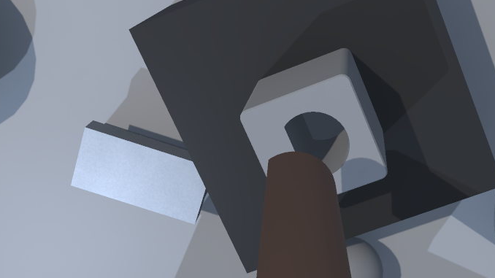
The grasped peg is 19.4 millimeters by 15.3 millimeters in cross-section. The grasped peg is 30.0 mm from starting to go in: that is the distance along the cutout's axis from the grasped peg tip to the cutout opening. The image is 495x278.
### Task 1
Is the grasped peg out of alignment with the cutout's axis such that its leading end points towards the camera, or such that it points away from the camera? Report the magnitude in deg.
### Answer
away, 3.7°
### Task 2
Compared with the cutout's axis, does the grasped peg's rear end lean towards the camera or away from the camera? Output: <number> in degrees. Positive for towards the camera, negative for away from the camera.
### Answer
3.7
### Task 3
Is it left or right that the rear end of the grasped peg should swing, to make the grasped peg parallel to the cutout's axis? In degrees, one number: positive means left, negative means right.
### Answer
4.9
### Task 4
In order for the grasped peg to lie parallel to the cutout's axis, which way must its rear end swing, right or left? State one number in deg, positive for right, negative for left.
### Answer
-4.9
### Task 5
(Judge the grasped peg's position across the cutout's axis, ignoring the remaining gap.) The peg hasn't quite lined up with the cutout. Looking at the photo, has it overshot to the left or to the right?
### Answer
It has overshot to the left.
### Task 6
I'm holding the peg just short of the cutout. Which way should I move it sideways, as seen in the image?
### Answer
Right.
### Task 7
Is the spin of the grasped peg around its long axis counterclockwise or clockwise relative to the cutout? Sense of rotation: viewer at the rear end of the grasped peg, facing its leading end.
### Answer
clockwise
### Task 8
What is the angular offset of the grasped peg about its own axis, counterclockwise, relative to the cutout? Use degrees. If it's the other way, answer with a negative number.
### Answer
-20.5
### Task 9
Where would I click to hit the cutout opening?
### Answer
(314, 145)
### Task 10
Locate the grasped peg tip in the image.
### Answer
(294, 189)
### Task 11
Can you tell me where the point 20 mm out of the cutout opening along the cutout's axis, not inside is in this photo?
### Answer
(309, 175)
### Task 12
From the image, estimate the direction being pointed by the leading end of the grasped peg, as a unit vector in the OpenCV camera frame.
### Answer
[-0.06, -0.21, 0.98]
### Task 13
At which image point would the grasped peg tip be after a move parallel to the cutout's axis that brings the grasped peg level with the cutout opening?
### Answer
(303, 142)
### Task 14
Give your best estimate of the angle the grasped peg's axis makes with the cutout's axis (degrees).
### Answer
6.1°
